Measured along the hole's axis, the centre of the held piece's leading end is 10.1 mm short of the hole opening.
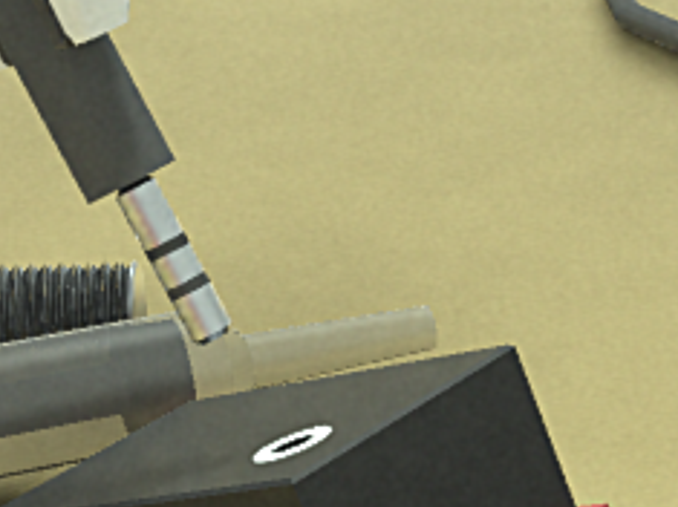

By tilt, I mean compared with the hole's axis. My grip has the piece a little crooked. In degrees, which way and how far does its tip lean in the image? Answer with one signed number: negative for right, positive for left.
-6.1°
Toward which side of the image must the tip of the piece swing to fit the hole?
Left
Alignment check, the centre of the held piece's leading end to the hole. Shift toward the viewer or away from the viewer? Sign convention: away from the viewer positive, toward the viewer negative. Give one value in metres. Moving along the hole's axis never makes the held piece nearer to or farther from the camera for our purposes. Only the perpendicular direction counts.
-0.0014
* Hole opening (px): (292, 444)
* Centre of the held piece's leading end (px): (215, 337)
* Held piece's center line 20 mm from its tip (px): (95, 114)
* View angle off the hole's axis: 78.7 degrees
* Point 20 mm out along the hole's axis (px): (199, 213)
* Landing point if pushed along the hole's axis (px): (262, 453)
